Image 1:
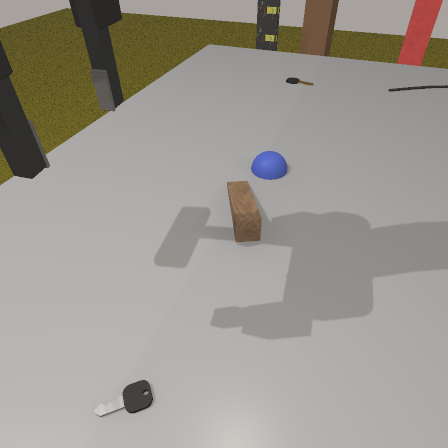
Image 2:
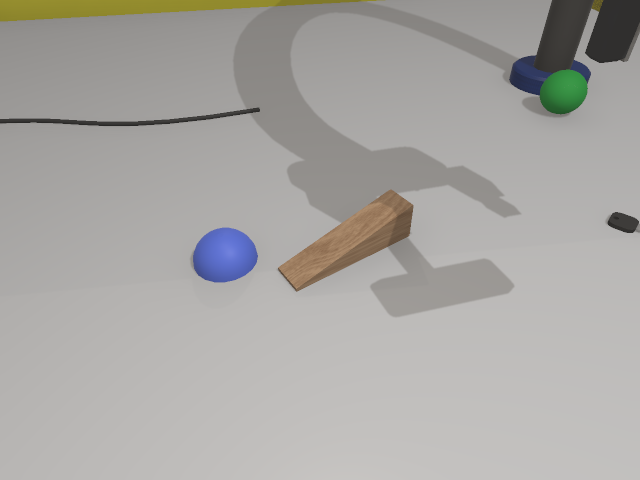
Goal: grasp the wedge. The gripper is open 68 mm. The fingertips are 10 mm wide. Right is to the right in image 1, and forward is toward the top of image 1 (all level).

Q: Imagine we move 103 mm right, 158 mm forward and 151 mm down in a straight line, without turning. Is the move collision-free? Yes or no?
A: No
